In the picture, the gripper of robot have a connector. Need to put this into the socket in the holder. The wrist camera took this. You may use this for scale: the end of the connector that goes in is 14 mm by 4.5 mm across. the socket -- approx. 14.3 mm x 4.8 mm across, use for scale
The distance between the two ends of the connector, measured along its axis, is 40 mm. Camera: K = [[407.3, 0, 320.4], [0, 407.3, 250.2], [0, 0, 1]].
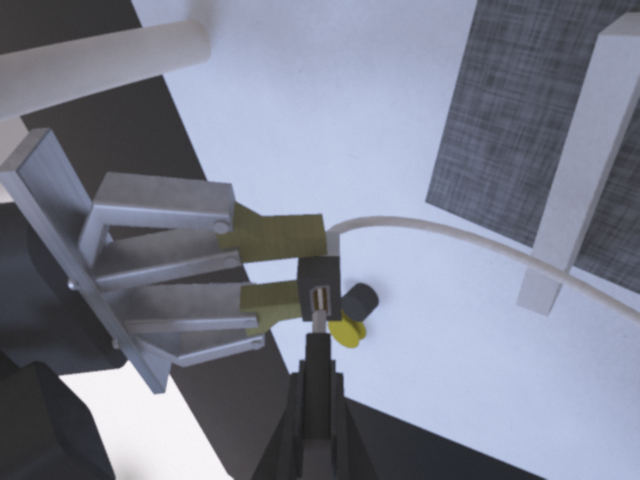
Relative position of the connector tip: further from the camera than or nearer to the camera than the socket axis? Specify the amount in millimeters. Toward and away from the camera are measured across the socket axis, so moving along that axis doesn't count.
Further, 3 mm

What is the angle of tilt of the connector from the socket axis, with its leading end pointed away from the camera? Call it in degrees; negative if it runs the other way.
-9.1

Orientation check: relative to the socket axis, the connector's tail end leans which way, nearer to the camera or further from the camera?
Further

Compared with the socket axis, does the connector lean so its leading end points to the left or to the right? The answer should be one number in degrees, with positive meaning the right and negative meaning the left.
-0.3
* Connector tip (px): [319, 319]
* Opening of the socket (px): [320, 301]
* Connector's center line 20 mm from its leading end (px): [318, 377]
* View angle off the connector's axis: 62.9°
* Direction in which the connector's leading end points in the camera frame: [0.02, -0.80, 0.60]
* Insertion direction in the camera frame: [0.02, -0.70, 0.72]
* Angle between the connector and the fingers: 19.9°
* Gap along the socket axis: 6 mm
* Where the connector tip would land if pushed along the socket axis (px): [320, 306]
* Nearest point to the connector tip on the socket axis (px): [320, 314]
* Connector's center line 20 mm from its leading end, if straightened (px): [318, 373]
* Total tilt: 9.1°
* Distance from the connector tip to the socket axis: 3 mm
